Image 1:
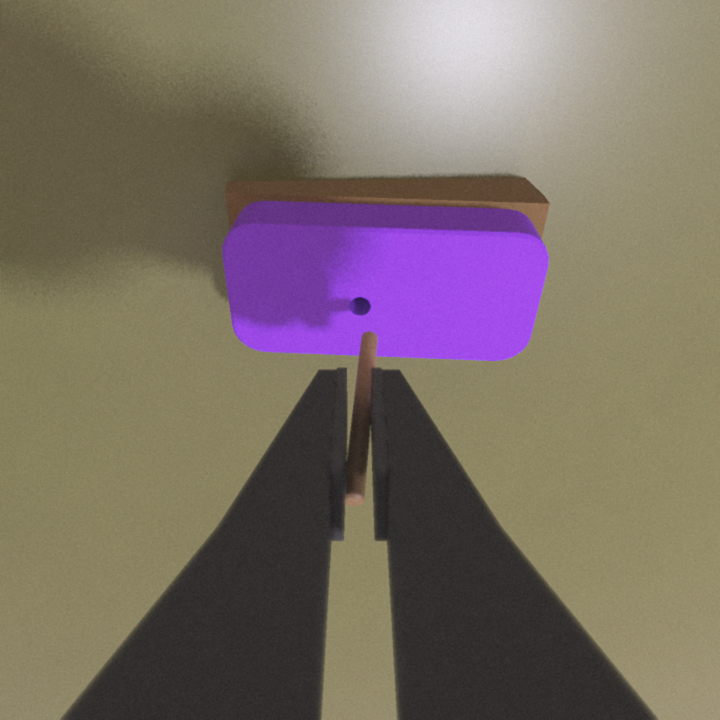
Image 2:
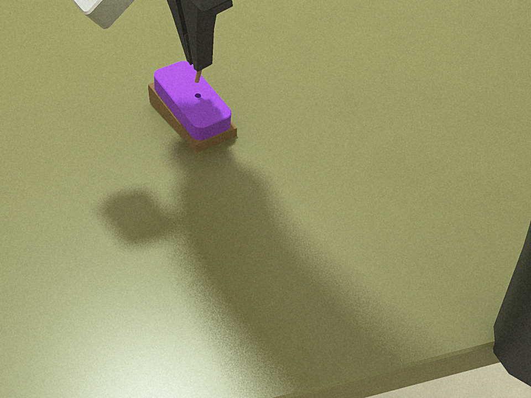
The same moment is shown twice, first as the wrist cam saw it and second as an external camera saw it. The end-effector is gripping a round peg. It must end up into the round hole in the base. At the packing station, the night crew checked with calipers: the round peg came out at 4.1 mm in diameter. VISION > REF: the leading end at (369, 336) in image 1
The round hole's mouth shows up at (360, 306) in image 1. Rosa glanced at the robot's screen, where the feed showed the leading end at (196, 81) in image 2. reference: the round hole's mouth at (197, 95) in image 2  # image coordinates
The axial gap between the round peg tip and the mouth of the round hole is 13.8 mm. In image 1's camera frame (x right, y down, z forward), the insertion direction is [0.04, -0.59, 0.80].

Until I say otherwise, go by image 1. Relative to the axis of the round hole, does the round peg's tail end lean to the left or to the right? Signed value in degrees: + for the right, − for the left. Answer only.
-2
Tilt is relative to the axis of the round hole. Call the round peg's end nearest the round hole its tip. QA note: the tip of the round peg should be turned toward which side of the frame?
Left
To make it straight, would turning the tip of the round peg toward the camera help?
No
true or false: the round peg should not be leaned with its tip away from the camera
false
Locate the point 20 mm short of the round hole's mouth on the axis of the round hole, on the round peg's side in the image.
(356, 350)
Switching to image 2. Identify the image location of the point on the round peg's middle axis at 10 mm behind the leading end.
(198, 72)
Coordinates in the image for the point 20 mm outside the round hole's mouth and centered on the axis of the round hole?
(198, 78)
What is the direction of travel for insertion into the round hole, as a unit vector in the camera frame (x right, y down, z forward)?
[-0.10, 0.62, 0.78]
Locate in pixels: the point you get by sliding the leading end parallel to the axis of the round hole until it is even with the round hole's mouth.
(196, 93)
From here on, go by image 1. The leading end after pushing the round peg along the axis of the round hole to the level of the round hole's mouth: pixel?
(371, 306)
